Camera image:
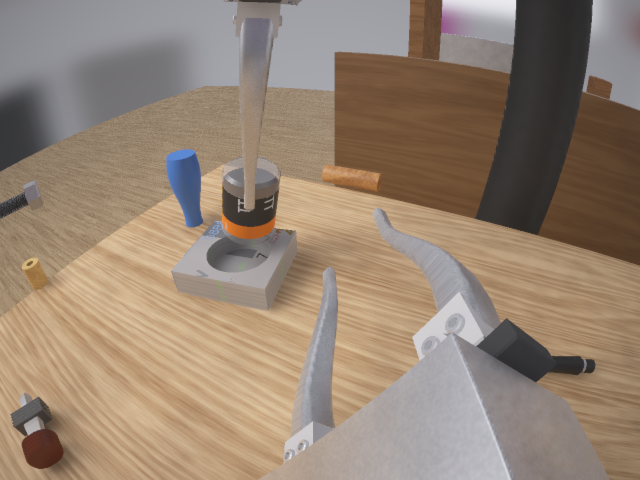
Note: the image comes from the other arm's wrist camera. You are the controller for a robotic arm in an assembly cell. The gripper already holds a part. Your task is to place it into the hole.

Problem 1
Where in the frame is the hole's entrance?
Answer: (238, 251)
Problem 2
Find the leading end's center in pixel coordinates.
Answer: (248, 228)
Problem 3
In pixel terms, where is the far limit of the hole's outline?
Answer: (236, 233)
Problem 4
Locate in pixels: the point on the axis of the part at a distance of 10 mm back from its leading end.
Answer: (248, 217)
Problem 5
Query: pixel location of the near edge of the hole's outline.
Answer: (241, 271)
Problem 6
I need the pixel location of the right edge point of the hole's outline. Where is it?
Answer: (270, 246)
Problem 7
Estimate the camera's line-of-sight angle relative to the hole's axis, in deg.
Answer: 54.9°
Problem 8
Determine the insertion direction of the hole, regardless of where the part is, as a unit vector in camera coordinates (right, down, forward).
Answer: [0.01, 0.82, 0.57]
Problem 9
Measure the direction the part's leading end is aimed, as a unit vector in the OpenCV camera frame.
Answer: [-0.17, 0.73, 0.66]
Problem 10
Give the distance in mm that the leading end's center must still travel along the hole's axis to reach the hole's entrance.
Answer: 9.2 mm
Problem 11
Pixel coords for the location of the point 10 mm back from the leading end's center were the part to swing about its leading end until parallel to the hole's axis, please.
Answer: (246, 216)
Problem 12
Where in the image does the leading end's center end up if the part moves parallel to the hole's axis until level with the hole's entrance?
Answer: (249, 239)
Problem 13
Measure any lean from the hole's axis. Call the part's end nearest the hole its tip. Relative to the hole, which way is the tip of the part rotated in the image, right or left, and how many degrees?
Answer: Left, 8.2 degrees
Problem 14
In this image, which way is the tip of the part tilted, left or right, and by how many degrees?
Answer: Left, 8.2 degrees
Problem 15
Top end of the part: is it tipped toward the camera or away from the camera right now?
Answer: toward
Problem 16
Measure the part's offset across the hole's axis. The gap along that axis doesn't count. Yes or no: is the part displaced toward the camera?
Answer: No
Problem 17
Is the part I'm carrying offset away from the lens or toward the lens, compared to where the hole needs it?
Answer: It's offset away from the lens.
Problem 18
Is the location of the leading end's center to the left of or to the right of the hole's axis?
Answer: right
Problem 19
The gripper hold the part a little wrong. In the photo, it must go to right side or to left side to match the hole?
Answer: Left side
